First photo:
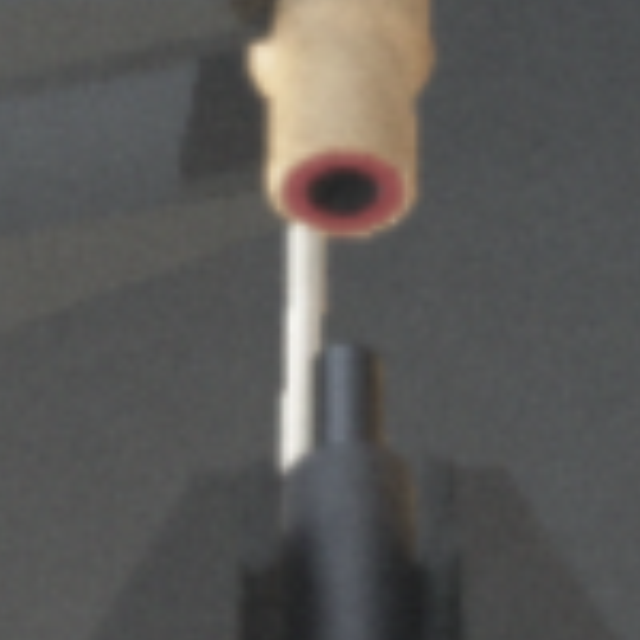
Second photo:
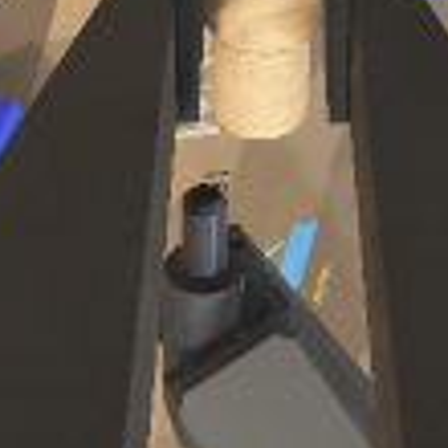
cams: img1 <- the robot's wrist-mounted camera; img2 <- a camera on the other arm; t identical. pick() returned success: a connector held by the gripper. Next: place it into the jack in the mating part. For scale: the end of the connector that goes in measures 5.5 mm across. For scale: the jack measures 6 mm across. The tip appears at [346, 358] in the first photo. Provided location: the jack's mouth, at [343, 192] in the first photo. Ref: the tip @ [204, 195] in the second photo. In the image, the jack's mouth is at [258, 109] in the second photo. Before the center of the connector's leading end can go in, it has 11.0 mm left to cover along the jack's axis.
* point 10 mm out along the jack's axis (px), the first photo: [344, 295]
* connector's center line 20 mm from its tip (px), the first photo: [350, 587]
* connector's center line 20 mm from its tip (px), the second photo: [202, 321]
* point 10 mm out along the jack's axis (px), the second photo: [255, 177]
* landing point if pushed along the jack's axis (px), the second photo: [206, 120]
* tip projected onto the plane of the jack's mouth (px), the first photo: [345, 245]
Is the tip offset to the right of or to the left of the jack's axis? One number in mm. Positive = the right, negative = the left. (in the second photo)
-6
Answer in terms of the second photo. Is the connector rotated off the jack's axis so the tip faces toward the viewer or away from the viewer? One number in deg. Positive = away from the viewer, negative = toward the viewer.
-0.5
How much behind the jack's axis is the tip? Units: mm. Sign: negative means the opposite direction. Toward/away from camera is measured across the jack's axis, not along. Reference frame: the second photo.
-2
